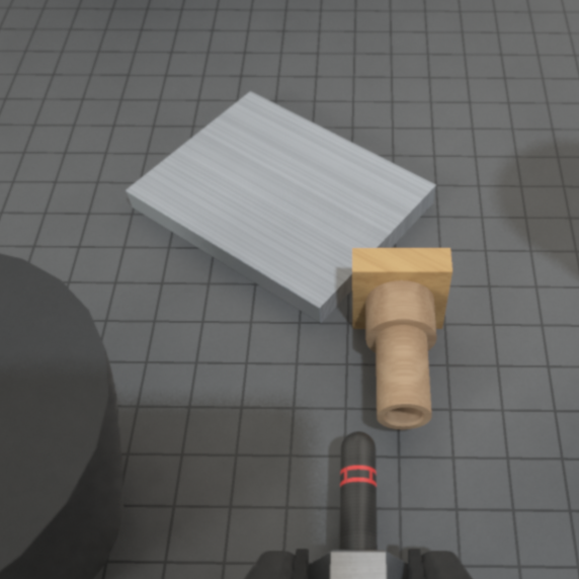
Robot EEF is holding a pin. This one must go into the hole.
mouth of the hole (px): (404,417)
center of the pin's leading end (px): (358,433)
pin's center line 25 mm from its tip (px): (358,561)
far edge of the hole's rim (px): (404,425)
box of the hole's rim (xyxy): [386, 408, 422, 425]
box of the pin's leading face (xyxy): [350, 429, 366, 436]
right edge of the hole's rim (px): (422,416)
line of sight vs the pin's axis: 63°
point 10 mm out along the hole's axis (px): (406,464)
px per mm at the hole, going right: 5.1
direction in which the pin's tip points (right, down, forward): [0.00, -0.85, 0.53]
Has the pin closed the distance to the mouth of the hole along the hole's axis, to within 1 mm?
no
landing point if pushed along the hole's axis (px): (358,418)
